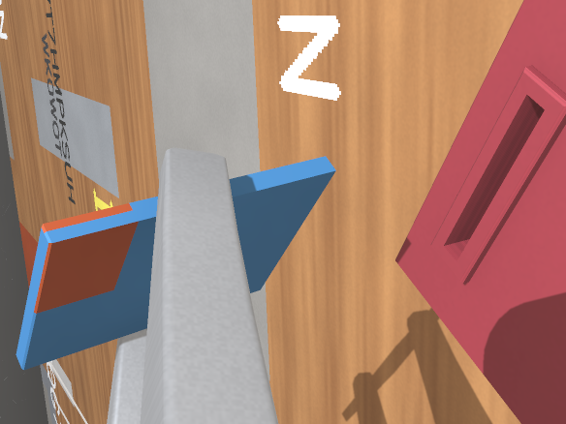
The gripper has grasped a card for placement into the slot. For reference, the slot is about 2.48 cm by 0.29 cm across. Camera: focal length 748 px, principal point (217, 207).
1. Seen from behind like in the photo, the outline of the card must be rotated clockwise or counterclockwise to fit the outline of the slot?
counterclockwise
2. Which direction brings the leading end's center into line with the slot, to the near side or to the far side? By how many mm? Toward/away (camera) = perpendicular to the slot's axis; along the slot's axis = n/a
Near side, 8.1 mm
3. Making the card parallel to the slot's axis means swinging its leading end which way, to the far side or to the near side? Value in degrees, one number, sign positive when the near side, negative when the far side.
6
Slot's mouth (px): (488, 184)
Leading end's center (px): (291, 229)
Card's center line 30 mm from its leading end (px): (49, 300)
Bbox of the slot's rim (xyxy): [443, 94, 544, 261]
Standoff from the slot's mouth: 23.4 mm
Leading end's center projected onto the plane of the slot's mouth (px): (444, 194)
